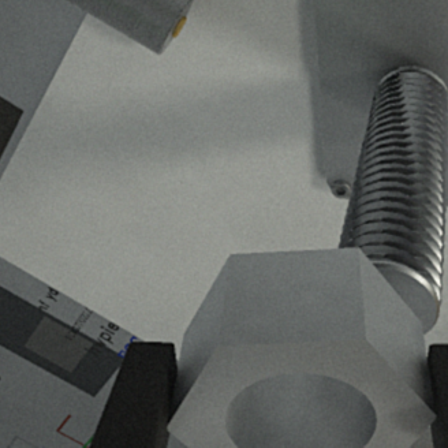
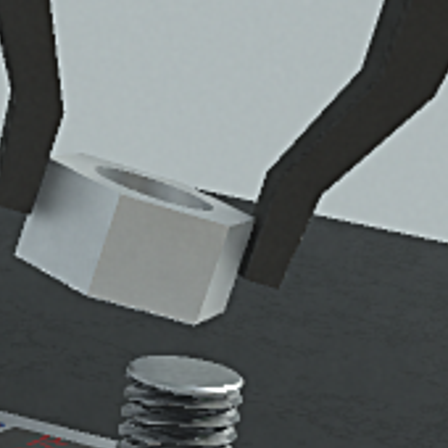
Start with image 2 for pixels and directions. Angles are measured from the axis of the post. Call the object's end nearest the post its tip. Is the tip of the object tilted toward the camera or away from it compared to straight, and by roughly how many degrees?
Toward the camera, 2°

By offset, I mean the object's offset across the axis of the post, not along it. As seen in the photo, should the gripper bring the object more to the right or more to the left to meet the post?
It should bring it more to the right.

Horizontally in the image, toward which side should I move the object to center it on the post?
The right.

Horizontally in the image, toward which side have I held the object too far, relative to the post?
The left.

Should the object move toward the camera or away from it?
toward

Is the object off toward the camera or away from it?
away

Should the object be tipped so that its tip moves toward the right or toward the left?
Its tip should move toward the right.
